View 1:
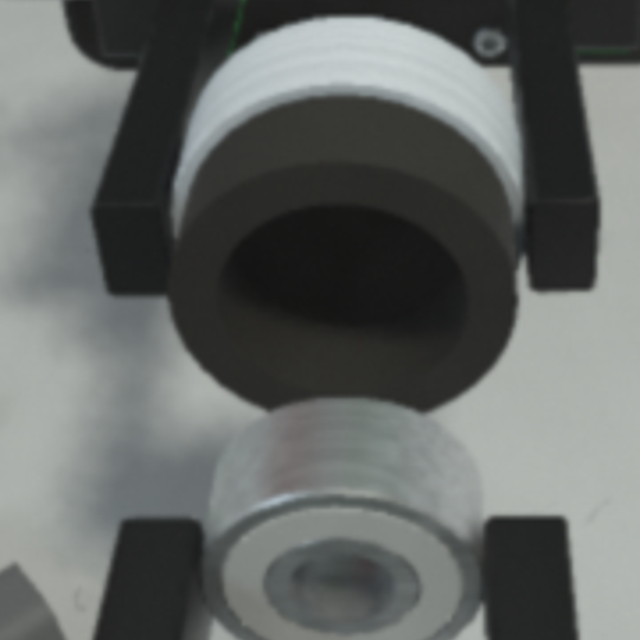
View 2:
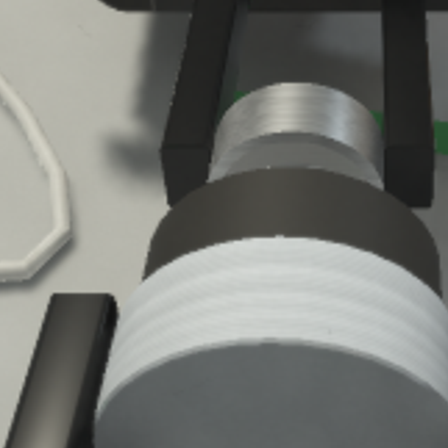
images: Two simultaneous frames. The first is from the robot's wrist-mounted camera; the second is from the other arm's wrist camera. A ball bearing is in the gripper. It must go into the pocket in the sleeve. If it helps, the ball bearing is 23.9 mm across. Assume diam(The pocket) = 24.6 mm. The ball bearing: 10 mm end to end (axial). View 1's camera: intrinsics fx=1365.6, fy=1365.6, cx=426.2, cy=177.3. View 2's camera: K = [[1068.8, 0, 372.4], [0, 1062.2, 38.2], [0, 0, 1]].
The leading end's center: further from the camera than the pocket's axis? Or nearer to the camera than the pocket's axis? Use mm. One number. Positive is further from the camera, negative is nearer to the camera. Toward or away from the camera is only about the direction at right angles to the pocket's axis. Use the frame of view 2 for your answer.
6.2
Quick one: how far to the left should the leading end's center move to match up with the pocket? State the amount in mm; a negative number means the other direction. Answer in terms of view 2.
-0.6
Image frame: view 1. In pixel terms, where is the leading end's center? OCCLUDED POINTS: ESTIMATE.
(348, 492)
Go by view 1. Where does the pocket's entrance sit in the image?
(343, 304)
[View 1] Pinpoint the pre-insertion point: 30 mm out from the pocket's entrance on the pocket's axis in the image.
(322, 554)
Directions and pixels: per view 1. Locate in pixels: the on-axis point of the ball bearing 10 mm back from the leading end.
(342, 586)
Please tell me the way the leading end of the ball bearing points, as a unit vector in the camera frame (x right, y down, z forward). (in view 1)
[0.01, -0.59, 0.81]
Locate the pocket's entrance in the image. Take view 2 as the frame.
(294, 272)
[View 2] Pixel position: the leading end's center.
(295, 197)
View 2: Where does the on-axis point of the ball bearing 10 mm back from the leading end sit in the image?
(299, 147)
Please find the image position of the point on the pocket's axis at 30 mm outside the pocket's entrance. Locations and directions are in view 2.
(307, 107)
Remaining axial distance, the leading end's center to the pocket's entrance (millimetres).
18.4 mm
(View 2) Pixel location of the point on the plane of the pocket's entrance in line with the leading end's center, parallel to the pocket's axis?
(286, 306)
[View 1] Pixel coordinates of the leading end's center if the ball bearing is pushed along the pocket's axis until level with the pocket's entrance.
(358, 350)
